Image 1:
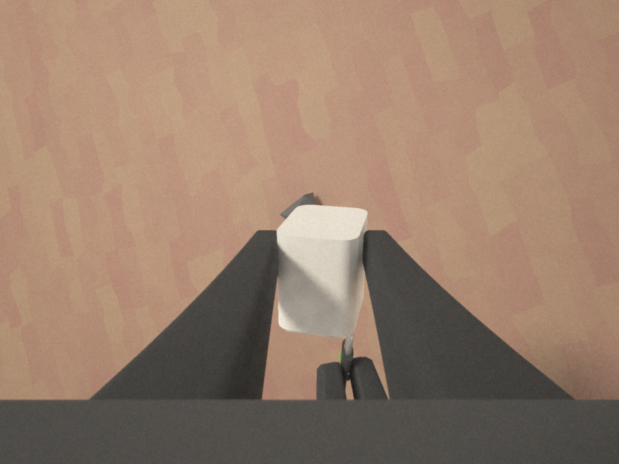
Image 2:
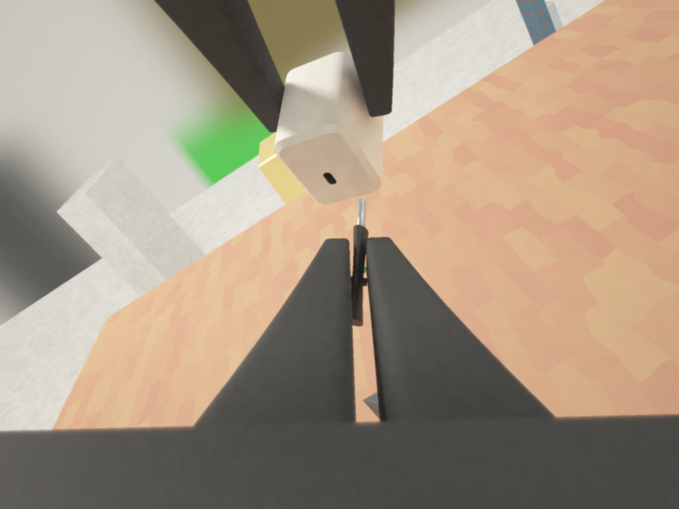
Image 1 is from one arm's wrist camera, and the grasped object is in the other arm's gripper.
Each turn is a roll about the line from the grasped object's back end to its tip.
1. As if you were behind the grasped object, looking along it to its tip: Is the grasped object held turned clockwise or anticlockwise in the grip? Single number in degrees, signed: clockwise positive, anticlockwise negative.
-10
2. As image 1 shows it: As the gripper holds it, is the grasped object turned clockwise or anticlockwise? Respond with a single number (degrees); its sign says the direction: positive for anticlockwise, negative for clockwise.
-10
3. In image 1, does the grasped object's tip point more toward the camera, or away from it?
Toward
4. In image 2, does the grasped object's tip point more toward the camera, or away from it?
Away
